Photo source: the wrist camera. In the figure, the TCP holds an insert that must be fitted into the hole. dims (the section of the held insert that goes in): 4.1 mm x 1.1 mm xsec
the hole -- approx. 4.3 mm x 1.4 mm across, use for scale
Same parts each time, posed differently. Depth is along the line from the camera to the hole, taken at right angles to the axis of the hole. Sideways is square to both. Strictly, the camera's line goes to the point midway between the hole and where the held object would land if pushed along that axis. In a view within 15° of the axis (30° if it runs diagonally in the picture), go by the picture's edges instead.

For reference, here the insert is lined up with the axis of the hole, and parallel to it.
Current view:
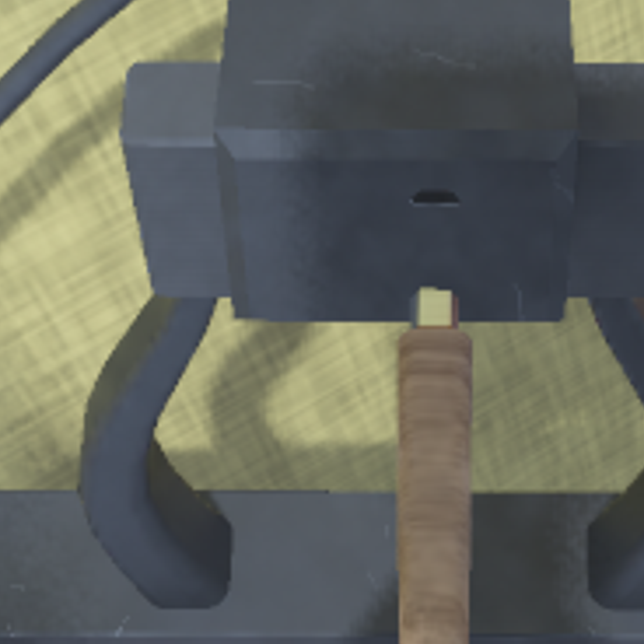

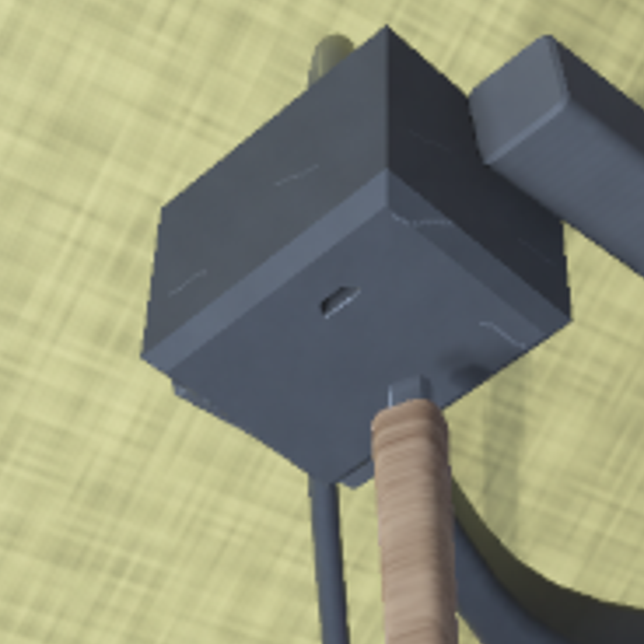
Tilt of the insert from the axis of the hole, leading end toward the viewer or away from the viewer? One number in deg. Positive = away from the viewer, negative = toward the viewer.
7
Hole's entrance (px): (337, 299)
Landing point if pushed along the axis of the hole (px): (407, 330)
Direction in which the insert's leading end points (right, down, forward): [-0.05, -0.56, 0.83]

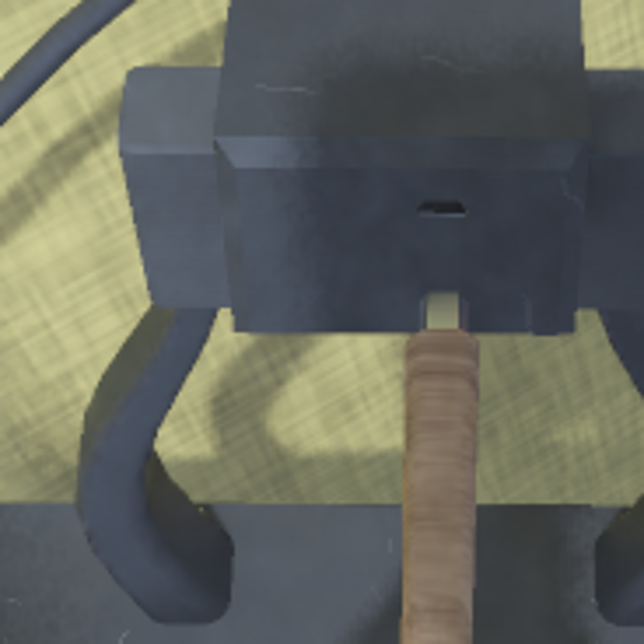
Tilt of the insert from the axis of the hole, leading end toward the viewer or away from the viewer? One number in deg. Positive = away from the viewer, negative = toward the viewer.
0
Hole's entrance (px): (441, 208)
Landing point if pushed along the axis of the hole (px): (443, 237)
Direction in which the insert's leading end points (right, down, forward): [0.01, -0.72, 0.69]

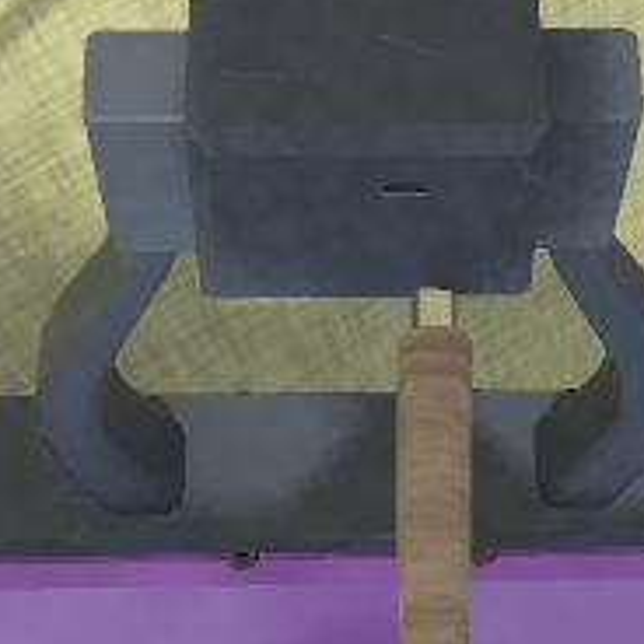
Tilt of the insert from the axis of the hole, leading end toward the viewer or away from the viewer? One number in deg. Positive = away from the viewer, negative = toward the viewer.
7
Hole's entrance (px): (405, 189)
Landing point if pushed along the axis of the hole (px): (429, 179)
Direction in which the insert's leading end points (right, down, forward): [0.00, -0.73, 0.69]

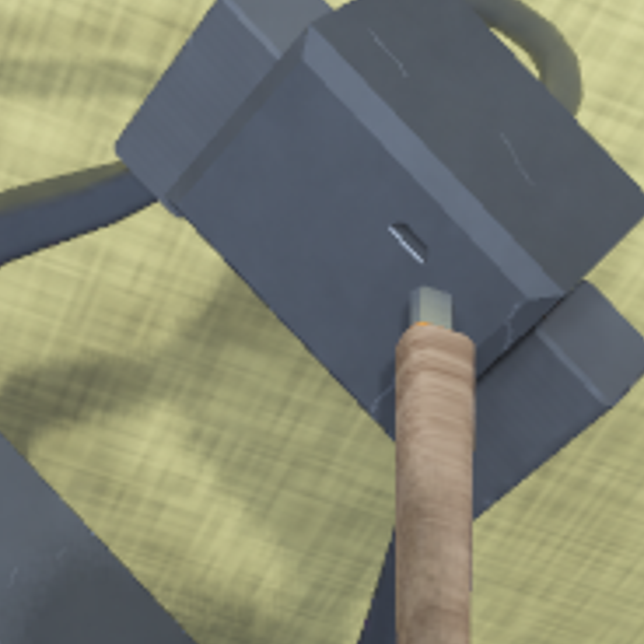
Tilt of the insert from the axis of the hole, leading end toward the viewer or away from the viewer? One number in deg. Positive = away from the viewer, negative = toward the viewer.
1
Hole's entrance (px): (411, 240)
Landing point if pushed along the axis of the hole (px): (449, 280)
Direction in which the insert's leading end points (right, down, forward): [0.00, -0.73, 0.69]

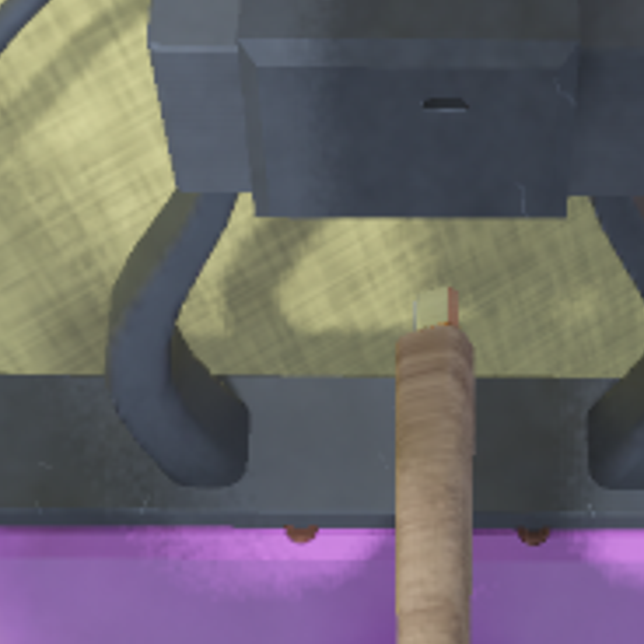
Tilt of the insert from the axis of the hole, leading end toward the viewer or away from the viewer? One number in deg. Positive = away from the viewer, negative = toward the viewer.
3
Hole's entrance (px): (445, 103)
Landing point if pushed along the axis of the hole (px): (436, 78)
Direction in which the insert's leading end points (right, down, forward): [0.00, -0.73, 0.69]

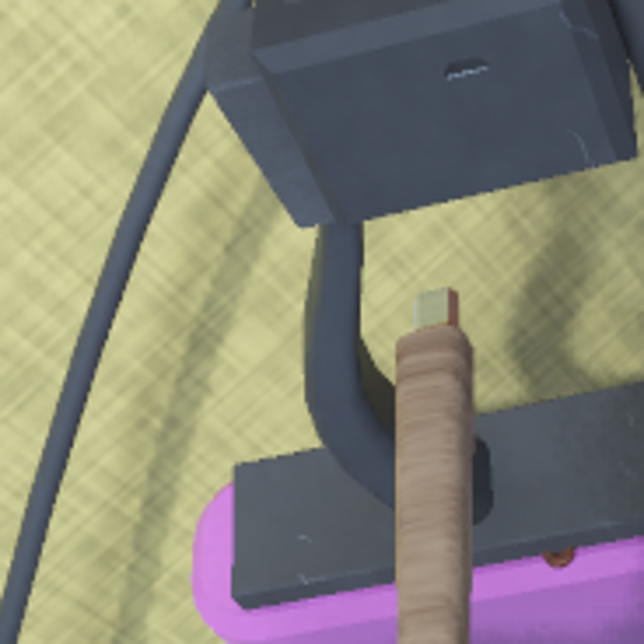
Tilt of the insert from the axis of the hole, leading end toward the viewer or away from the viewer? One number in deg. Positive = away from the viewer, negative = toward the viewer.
0
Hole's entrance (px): (465, 67)
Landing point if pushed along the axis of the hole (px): (435, 74)
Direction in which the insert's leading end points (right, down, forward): [0.00, -0.73, 0.69]

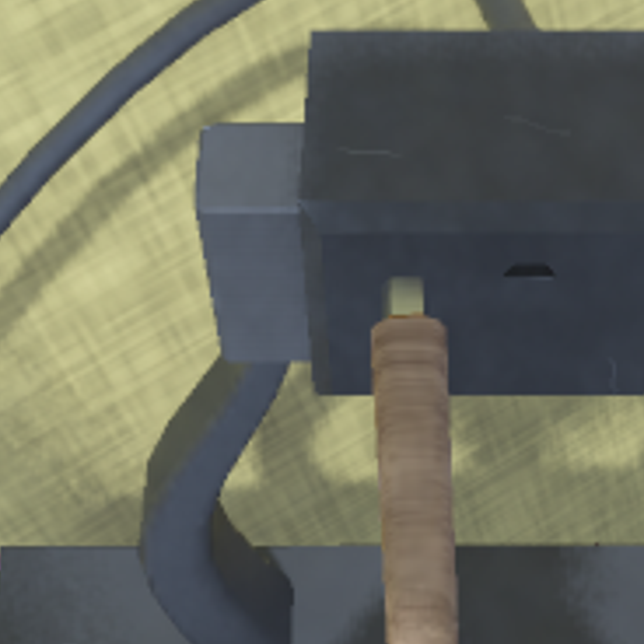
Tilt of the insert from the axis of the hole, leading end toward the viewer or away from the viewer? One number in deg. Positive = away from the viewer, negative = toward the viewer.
-2
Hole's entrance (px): (529, 271)
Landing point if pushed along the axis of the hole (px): (405, 267)
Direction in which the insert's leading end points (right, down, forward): [-0.05, -0.75, 0.66]
